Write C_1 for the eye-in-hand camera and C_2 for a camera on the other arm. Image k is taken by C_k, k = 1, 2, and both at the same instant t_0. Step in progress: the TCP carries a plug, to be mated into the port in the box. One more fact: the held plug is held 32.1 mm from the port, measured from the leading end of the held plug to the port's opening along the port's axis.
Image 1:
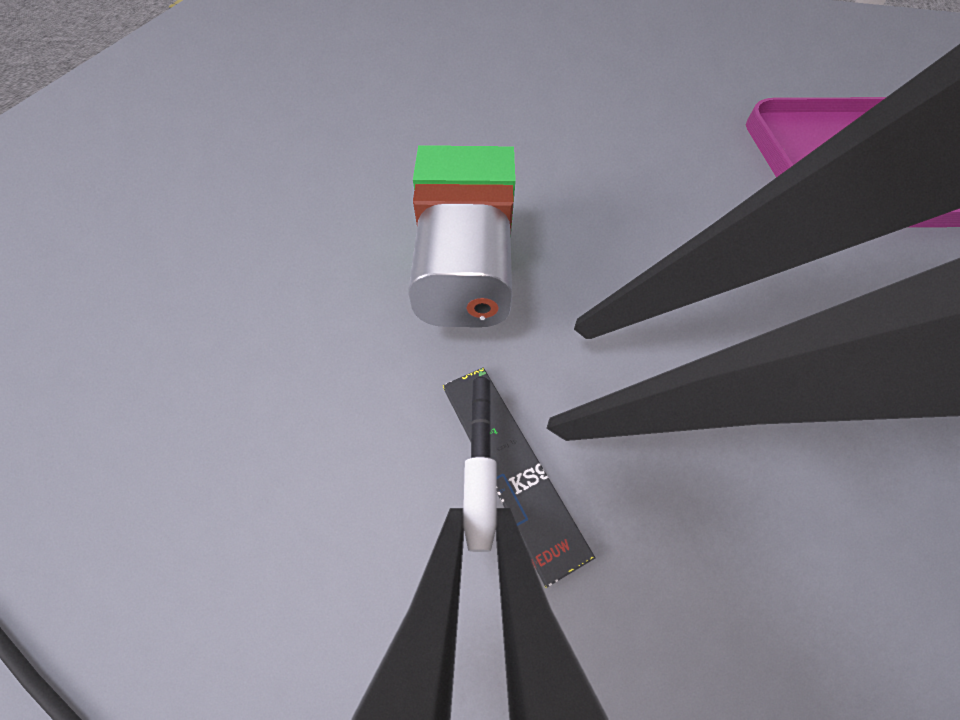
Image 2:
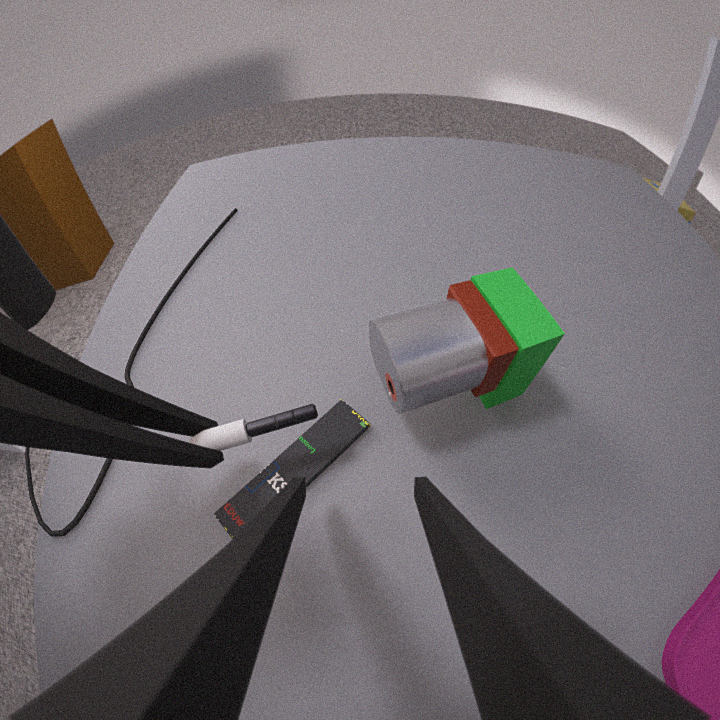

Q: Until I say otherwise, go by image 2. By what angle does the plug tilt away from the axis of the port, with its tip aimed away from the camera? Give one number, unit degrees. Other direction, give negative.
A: 0
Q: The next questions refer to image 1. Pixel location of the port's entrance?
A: (482, 308)
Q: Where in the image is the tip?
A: (481, 379)
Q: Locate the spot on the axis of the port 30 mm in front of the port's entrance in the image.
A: (481, 374)
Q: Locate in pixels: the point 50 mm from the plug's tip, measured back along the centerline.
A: (479, 529)
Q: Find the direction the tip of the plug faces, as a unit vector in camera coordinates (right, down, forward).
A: [0.01, -0.86, 0.51]
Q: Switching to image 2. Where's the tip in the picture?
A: (316, 410)
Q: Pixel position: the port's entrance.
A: (391, 387)
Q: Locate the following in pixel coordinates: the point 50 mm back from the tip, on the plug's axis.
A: (204, 442)
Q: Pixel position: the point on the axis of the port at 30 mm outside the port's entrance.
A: (321, 408)
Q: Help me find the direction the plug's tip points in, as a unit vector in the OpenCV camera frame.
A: [0.95, -0.28, 0.14]
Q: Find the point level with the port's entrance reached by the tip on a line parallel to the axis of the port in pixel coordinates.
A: (391, 387)
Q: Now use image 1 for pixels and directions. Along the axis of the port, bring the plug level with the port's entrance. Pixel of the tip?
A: (482, 308)
